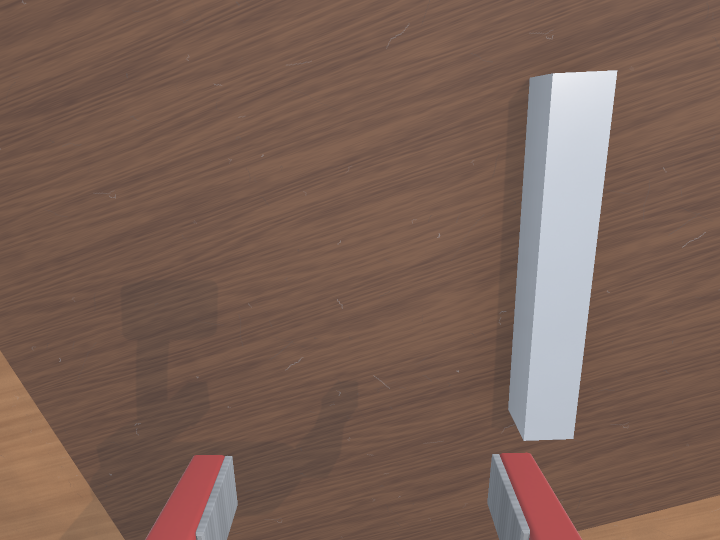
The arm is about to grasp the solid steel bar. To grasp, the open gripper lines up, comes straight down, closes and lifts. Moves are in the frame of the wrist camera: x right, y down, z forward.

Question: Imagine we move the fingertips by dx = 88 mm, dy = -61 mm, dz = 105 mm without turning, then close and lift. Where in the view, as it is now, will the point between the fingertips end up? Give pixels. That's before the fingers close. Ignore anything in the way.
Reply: [540, 260]

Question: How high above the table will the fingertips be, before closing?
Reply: 11 mm

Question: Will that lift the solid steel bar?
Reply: Yes.

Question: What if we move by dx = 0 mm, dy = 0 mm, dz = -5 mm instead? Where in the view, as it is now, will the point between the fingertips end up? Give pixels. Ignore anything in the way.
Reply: [362, 486]
